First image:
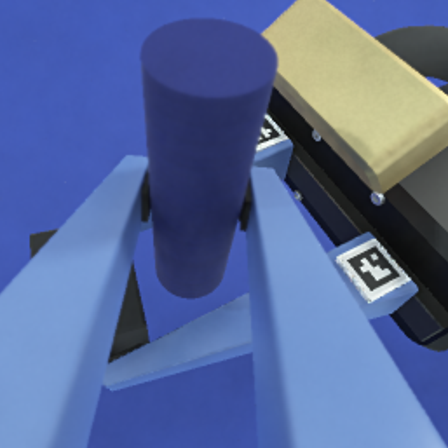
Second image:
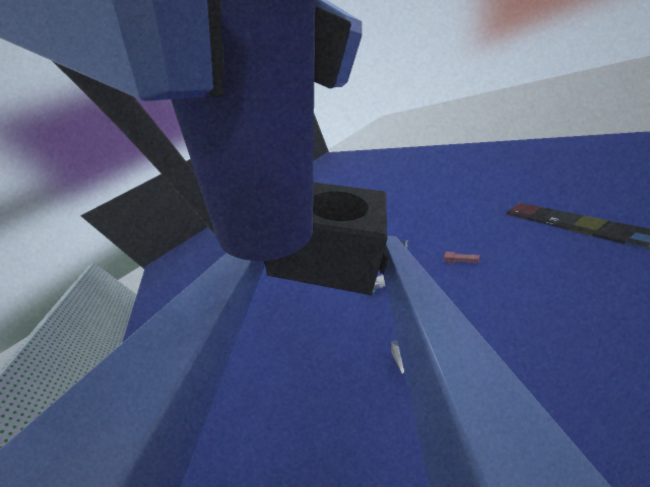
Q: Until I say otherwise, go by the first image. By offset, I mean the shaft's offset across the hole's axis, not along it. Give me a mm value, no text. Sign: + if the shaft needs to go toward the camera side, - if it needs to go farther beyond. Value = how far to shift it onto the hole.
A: -10.4
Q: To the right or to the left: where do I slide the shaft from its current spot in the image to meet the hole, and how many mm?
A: To the left, 30.8 mm
